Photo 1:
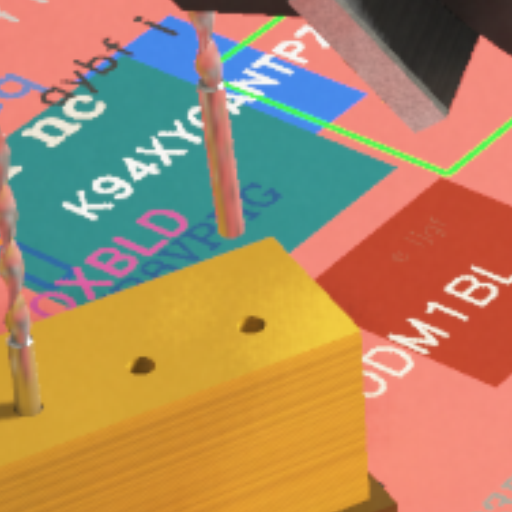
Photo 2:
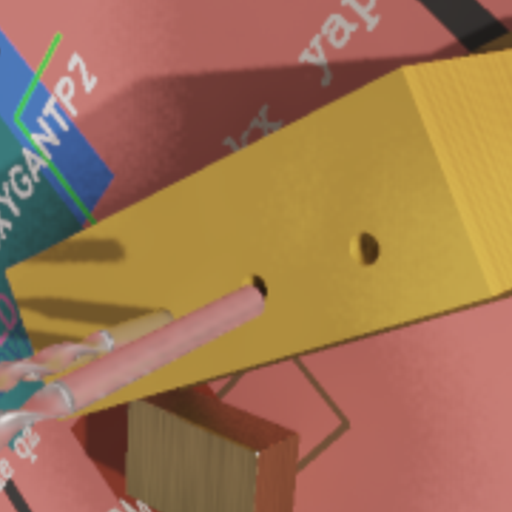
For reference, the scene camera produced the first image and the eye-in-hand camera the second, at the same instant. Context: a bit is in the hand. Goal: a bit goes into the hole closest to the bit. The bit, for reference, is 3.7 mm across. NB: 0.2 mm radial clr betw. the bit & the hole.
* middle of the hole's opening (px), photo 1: (251, 325)
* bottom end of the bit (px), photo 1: (231, 231)
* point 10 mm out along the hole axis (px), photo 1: (247, 269)
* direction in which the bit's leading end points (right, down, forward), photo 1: [0.08, 0.68, 0.73]
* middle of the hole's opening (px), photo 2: (364, 249)
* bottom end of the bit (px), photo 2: (253, 299)
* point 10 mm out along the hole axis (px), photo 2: (314, 265)
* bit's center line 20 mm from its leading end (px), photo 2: (120, 367)
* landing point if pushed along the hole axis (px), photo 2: (350, 265)
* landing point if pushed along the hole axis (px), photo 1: (239, 335)

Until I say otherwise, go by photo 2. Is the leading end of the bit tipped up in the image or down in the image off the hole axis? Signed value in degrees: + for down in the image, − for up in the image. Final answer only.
-6.0

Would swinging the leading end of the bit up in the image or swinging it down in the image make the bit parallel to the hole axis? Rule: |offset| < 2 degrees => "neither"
down

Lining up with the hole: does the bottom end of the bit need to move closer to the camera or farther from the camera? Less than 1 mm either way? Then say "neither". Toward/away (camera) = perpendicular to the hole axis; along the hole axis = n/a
closer

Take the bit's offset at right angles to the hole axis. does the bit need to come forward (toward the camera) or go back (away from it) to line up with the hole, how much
forward, 2.6 mm

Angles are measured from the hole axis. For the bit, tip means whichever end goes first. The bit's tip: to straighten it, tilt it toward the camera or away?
Away, by 5.7°.
